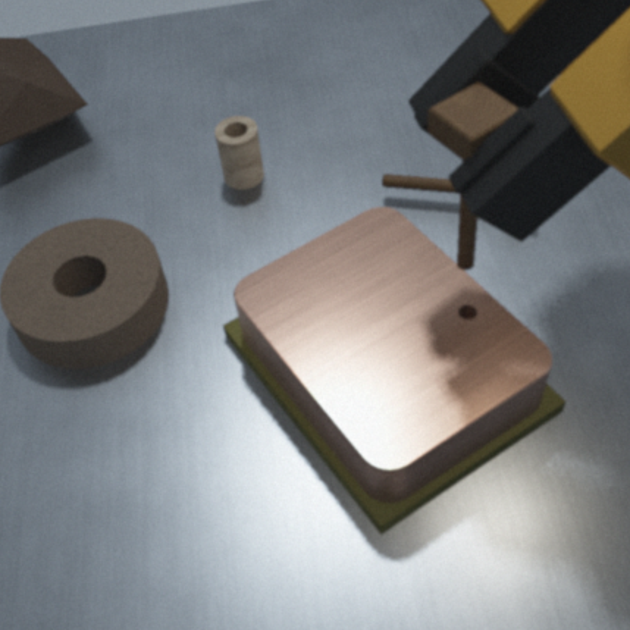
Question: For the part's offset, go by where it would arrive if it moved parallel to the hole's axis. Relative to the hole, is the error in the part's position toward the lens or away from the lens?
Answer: Away from the lens
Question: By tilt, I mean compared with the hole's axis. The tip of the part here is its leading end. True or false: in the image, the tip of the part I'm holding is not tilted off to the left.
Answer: True
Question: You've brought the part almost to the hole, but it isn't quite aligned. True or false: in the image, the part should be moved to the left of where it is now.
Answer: False
